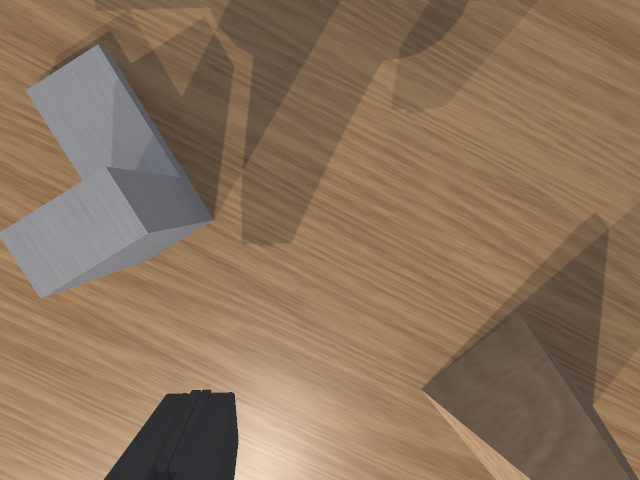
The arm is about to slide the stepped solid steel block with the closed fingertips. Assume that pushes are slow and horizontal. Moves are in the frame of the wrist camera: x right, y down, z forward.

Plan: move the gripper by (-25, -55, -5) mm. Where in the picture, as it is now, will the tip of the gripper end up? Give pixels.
(99, 203)

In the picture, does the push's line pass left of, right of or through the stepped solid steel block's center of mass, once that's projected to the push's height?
Right of it

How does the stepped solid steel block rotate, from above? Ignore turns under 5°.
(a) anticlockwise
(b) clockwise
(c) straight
a

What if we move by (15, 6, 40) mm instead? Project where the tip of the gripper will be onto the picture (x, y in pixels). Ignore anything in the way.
(275, 387)

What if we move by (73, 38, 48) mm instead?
(435, 467)

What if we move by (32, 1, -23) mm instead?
(325, 459)
